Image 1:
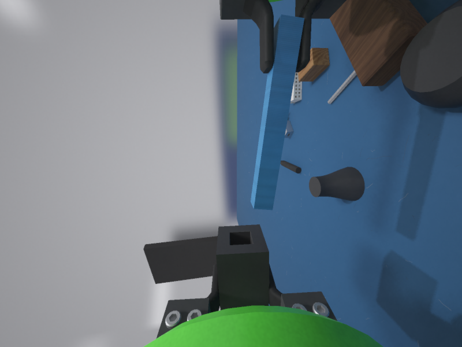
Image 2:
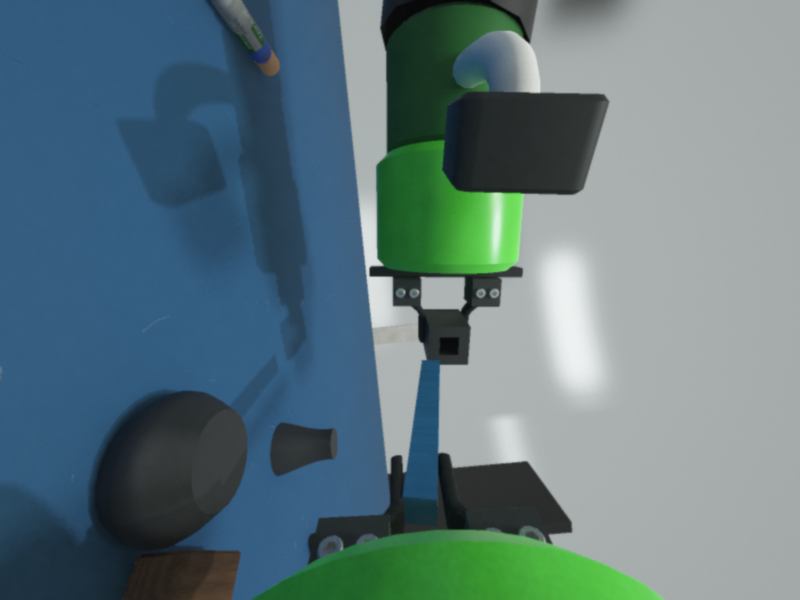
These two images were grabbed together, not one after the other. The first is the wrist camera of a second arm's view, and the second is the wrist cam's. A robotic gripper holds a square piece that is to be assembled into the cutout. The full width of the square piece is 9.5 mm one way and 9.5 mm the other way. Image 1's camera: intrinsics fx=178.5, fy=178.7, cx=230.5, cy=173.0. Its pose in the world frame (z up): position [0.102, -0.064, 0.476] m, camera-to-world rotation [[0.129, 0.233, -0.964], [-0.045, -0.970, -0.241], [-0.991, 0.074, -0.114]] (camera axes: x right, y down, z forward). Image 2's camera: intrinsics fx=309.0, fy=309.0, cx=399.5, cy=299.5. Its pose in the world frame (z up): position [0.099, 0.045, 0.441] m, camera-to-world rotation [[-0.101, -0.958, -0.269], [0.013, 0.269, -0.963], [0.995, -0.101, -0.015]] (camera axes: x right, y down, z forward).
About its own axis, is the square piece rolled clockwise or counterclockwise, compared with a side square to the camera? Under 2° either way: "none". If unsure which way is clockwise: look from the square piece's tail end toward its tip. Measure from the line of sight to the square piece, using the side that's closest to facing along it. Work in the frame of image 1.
counterclockwise
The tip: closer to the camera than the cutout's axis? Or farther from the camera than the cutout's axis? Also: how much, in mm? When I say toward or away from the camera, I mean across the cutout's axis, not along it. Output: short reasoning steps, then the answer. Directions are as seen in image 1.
Image 1: tip at (261, 205), cutout at (240, 237)
Image 2: tip at (430, 368), cutout at (448, 346)
Let g be the gap along the axis, d the offset away from image 1's camera, and s the offset to the right in image 1
s ≈ 10.7 mm
In image 1 it looks 15.4 mm out along the axis: 0.83 g + 0.55 d - 0.04 s = 15.4
In image 2 it looks -13.1 mm across the axis (right is positive): -0.5 d - 0.87 s = -13.1
Solving: g = 14.0 mm, d = 7.6 mm
Answer: farther, 7.6 mm
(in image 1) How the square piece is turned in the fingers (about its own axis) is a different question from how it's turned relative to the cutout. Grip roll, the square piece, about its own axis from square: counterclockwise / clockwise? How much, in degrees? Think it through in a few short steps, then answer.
Across its tip, its midline runs from (252, 204) to (269, 206)
Square in the fingers, that would run from (252, 205) to (269, 206)
So it's rolled about 1° clockwise
Answer: clockwise, 1°
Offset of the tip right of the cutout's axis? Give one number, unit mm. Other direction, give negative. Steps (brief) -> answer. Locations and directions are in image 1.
Tip at (261, 205), cutout at (240, 237)
Gap along the axis ≈ 13.9 mm
Pushed straight in, it lands at (261, 229)
Its miss has a component of 20.7 px right
Scale that way ≈ 1.93 px/mm
Offset = 20.7 / 1.93 = 10.7 mm
Answer: 10.7
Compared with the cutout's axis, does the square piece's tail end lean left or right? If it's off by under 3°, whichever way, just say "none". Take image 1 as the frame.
right
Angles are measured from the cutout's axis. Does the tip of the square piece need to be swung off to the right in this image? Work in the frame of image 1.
Yes.
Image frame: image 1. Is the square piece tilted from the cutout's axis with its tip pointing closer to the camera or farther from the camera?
closer
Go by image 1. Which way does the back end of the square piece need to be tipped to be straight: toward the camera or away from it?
The back end needs to be tipped toward the camera.
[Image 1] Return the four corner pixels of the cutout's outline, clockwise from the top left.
(229, 232), (250, 231), (252, 243), (230, 244)
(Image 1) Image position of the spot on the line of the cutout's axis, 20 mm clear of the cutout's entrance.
(239, 200)
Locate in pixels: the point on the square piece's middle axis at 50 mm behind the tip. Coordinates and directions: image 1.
(276, 103)
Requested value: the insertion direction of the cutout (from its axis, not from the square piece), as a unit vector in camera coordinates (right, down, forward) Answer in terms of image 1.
[0.05, 0.97, 0.24]
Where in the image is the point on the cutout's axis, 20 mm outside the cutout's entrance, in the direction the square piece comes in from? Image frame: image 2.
(455, 362)
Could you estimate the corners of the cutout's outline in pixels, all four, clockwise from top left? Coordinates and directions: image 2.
(439, 337), (458, 337), (457, 355), (438, 355)
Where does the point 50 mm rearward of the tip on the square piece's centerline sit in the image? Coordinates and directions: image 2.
(426, 433)
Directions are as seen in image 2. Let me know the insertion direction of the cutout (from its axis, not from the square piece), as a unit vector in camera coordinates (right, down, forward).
[-0.02, -0.27, 0.96]
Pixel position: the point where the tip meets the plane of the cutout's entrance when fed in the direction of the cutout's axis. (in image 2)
(428, 356)
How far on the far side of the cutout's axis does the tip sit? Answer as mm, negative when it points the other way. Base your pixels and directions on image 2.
2.4
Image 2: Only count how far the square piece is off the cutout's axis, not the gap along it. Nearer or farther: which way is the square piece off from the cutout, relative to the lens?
Farther
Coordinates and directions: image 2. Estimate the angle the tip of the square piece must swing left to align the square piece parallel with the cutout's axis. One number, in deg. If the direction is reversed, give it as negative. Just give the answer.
8
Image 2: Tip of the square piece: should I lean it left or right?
Left.
